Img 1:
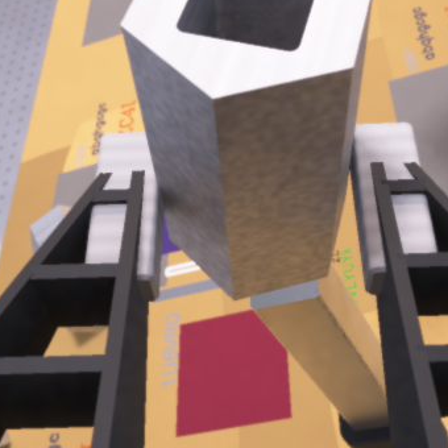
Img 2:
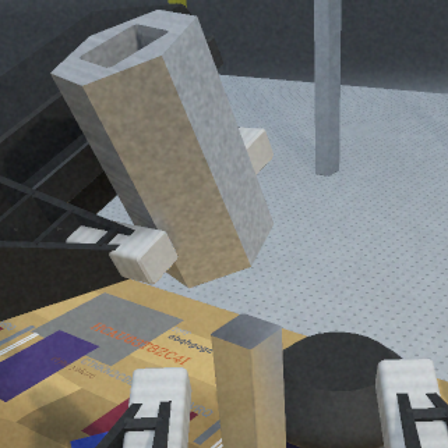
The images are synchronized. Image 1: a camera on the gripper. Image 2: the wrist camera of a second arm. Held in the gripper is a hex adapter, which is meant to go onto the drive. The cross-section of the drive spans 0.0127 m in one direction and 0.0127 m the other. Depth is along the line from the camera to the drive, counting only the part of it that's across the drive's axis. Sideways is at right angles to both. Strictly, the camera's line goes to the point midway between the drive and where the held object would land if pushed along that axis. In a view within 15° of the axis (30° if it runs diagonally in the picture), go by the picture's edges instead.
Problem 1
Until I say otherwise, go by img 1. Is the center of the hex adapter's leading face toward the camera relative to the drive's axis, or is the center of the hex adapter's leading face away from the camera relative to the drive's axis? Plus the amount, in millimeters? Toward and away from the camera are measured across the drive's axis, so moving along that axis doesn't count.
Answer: toward, 5 mm

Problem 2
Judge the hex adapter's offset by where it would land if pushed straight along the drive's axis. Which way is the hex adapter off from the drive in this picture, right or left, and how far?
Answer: Right, 2 mm

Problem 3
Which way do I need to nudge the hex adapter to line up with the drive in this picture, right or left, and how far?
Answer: Left, 2 mm

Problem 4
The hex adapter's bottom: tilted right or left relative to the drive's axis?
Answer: left

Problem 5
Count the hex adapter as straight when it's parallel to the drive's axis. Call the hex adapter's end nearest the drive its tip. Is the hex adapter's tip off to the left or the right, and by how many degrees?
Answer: The left, 16°

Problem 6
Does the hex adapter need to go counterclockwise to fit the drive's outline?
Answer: Yes

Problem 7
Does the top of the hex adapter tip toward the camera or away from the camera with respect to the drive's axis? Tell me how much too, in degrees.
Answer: toward, 13°

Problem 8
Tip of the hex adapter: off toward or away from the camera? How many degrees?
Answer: Away, 13°

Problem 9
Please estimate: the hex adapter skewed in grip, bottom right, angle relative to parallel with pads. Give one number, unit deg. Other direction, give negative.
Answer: 0

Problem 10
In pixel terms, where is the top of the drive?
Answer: [283, 270]

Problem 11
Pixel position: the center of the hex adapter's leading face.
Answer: [259, 217]

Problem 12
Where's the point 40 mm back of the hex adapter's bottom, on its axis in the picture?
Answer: [252, 38]

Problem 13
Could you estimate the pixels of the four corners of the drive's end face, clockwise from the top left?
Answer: [249, 246], [314, 232], [319, 296], [250, 310]

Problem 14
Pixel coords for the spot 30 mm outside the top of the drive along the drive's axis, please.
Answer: [216, 177]

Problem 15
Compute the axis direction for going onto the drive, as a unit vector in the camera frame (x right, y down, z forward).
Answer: [0.38, 0.63, 0.68]

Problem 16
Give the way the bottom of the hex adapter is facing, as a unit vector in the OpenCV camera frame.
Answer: [0.04, 0.63, 0.77]

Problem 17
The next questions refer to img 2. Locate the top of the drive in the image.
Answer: [246, 330]

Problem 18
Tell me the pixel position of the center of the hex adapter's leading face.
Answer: [215, 245]

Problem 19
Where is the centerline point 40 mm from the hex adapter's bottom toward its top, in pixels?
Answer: [137, 78]

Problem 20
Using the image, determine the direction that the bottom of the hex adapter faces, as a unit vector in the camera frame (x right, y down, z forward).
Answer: [0.30, 0.68, 0.67]

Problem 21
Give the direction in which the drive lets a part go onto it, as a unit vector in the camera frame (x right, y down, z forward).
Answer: [0.04, 0.86, 0.51]

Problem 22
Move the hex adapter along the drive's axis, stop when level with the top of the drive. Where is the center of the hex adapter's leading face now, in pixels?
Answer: [223, 333]

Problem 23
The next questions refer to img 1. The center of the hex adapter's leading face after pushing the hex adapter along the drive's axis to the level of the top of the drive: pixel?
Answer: [306, 286]
